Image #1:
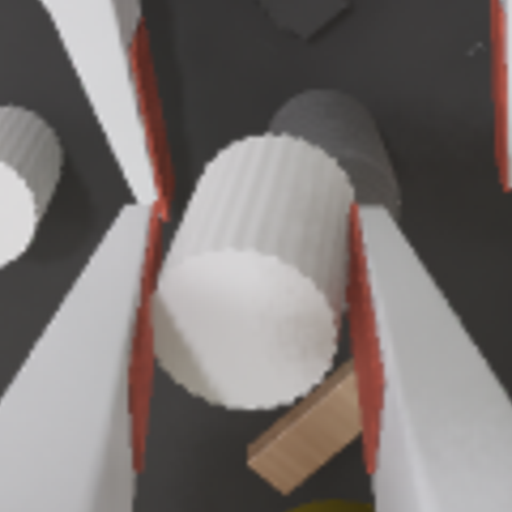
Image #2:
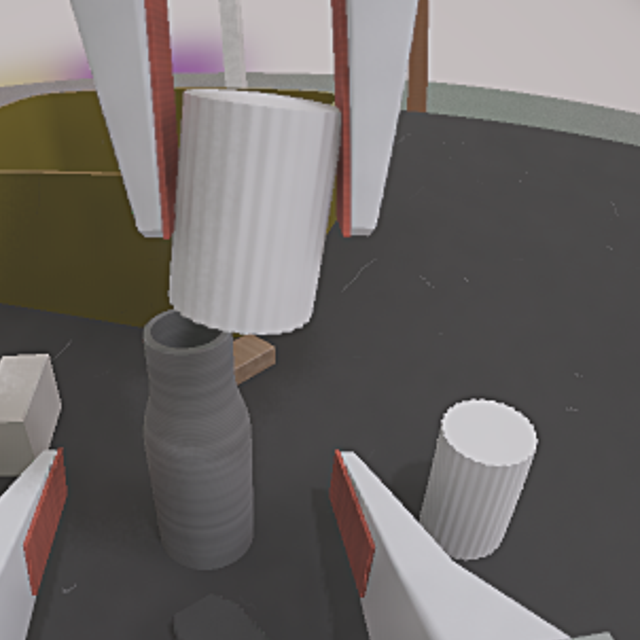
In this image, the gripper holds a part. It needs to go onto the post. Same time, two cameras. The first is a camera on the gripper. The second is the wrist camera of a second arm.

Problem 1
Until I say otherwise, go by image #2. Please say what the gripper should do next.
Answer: Tilt the part's back end 9° to the left and 5° nearer to the camera, pivoting on its leading end. Shift the part 9.4 mm to the left and 15.5 mm further from the camera. Then push it straight on.
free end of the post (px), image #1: x=346, y=261
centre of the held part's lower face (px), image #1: x=276, y=207
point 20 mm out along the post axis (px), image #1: x=358, y=320
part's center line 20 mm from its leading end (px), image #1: x=254, y=282
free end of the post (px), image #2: x=186, y=328
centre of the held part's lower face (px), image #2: x=240, y=302
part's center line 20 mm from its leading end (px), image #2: x=256, y=175
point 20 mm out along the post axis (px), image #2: x=176, y=228
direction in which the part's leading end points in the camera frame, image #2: [-0.07, 0.85, 0.52]
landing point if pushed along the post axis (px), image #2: x=243, y=372
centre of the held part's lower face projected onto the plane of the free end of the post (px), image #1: x=273, y=174
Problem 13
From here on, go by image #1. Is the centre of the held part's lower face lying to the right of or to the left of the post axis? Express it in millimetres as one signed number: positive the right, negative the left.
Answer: -9.1
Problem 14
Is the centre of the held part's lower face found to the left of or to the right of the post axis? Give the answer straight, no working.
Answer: left
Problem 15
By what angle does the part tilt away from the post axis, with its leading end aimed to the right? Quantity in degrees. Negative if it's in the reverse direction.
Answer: 10
